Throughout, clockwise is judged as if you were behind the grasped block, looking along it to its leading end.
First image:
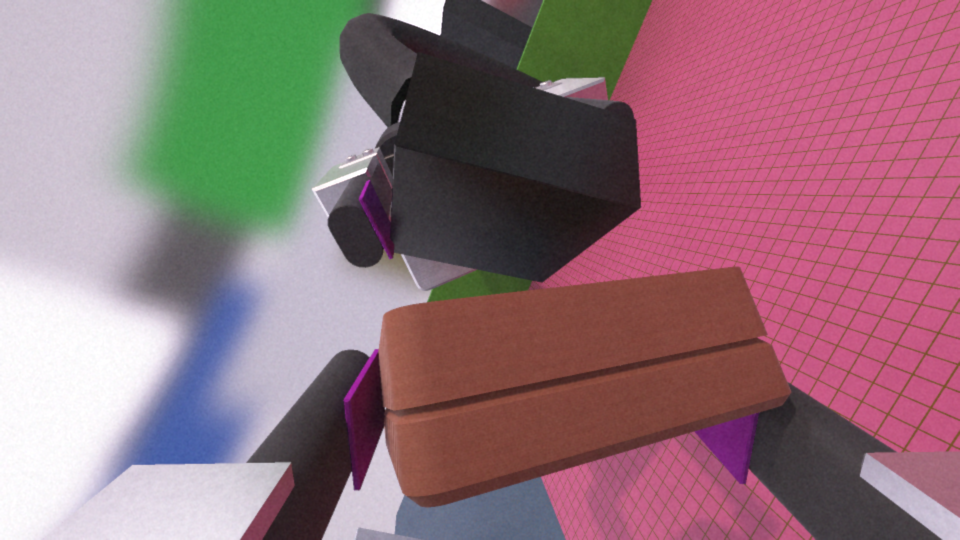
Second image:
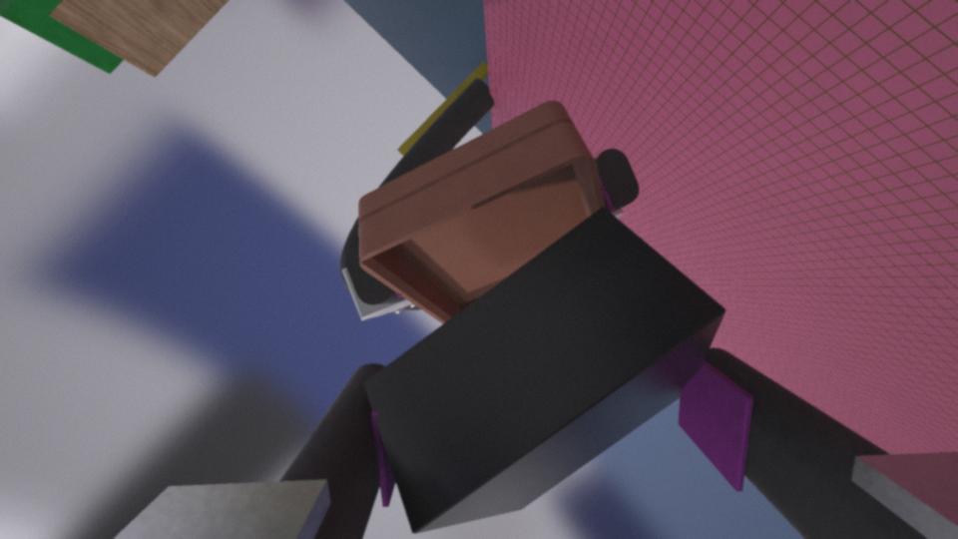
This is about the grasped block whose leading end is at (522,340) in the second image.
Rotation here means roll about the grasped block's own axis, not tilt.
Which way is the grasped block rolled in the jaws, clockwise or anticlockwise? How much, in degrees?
Anticlockwise, 23 deg
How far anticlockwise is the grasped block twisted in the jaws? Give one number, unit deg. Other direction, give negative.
23
